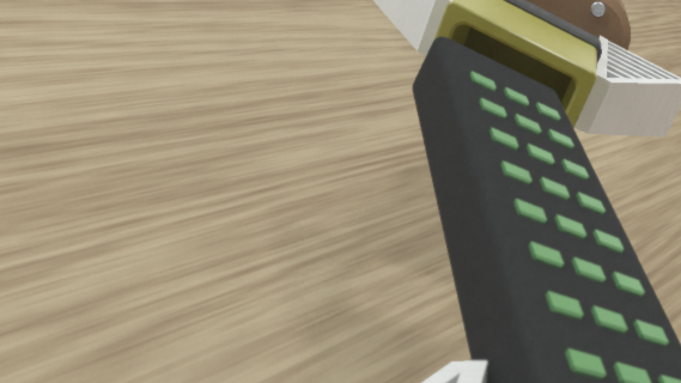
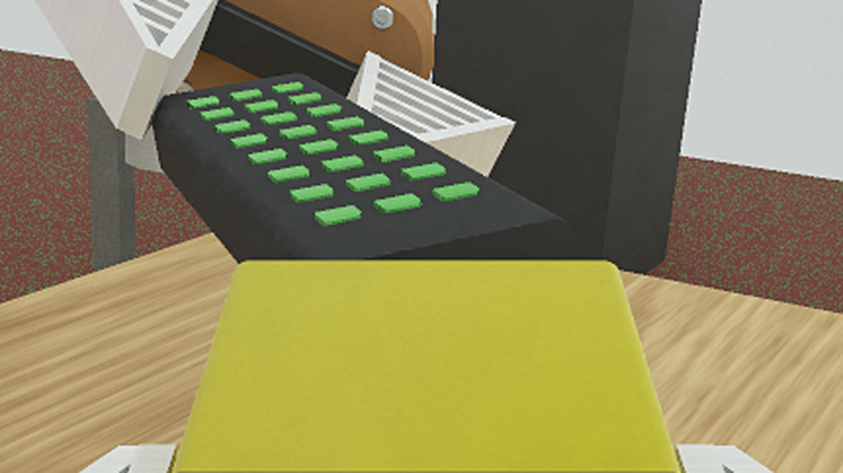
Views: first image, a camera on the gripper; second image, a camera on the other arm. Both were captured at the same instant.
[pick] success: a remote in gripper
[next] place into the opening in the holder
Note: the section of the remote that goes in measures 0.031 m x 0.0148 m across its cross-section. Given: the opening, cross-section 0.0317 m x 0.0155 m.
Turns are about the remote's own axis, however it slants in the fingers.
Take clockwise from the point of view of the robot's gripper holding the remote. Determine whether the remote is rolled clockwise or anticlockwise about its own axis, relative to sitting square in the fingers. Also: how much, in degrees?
33° clockwise

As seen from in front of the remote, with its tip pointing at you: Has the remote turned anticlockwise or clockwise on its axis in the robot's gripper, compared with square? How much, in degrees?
33° anticlockwise

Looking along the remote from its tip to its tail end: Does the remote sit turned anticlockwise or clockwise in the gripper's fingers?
anticlockwise
